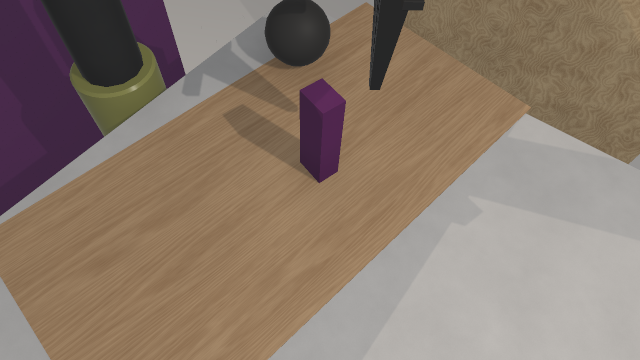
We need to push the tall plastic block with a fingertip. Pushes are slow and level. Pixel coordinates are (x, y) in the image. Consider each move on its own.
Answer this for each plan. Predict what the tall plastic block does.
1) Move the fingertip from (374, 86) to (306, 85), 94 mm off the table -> It starts to tip over.
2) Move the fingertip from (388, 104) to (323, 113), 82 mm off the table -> It starts to tip over.
